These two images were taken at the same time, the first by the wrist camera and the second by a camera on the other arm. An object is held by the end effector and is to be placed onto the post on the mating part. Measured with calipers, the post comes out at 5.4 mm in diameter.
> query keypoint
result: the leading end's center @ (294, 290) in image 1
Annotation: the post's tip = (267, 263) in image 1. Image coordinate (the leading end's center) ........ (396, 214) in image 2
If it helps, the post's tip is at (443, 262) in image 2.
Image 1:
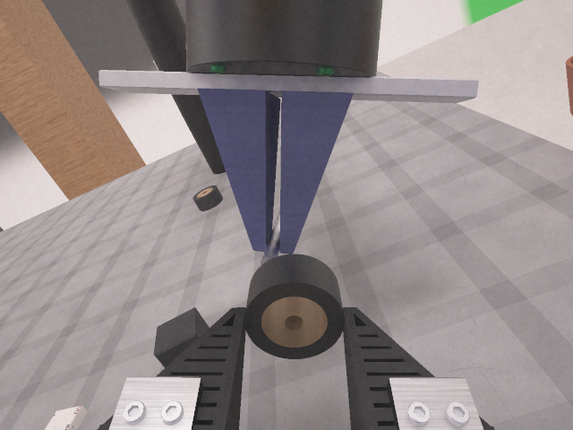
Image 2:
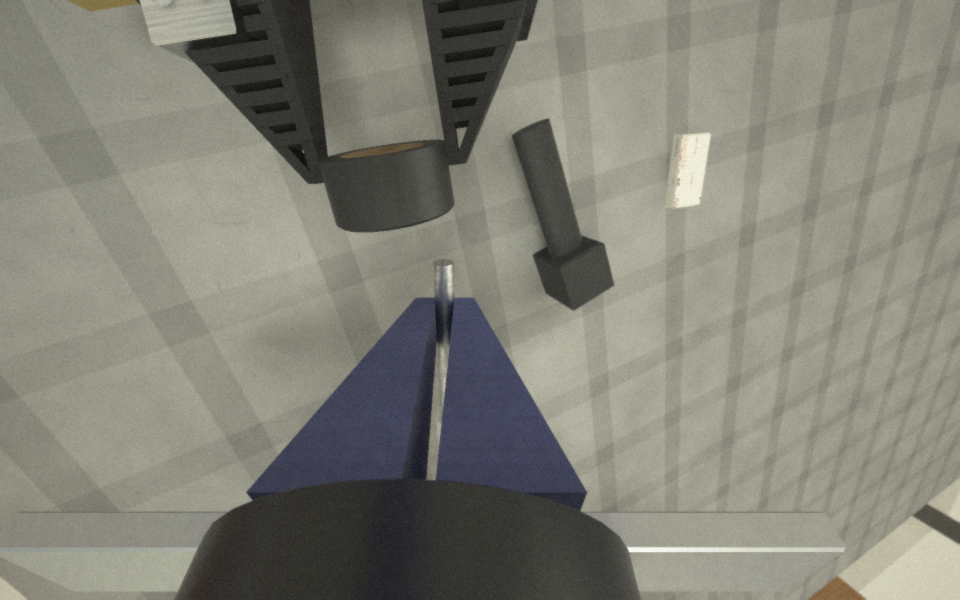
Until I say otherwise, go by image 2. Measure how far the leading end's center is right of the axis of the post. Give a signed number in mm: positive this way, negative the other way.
-10.9

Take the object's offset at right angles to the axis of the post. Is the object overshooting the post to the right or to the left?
left

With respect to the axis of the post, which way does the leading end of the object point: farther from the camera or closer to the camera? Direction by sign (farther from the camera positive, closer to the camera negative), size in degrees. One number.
-1

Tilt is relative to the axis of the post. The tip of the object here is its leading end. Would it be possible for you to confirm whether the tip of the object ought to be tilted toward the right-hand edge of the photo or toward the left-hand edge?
It ought to be tilted toward the left-hand edge.

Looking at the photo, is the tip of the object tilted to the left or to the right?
To the right.

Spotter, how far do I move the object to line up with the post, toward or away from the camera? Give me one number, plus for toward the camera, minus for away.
+2.8 mm

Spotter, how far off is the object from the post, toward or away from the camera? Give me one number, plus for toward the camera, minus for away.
-2.8 mm
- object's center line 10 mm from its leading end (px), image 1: (294, 310)
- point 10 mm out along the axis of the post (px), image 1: (262, 280)
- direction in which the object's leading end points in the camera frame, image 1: [0.01, -0.45, 0.89]
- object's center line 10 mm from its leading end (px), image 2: (387, 173)
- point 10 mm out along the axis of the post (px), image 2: (441, 225)
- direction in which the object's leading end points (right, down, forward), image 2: [0.13, 0.89, 0.44]
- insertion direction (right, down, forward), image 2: [0.00, 0.90, 0.45]
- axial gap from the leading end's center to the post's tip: 12.3 mm
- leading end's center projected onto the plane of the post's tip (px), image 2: (401, 260)
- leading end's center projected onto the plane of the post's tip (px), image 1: (298, 269)

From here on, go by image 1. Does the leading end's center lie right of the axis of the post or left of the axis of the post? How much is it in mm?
11.1 mm right

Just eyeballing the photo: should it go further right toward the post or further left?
It should go further left.
